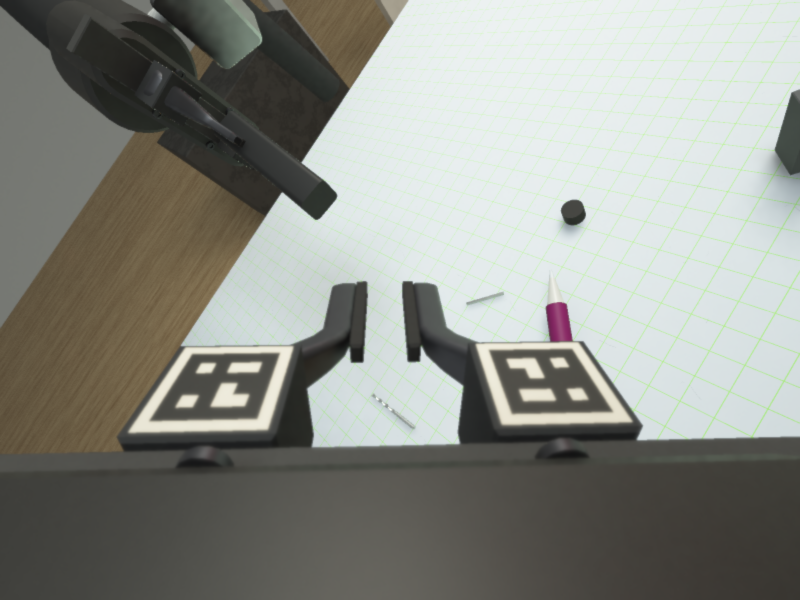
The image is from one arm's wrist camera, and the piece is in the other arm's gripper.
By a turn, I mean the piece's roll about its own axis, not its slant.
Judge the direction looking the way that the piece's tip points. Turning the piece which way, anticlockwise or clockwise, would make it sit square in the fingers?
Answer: Clockwise
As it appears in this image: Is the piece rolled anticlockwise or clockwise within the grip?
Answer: Clockwise
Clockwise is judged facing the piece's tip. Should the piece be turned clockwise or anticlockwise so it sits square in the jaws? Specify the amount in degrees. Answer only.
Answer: 7° anticlockwise
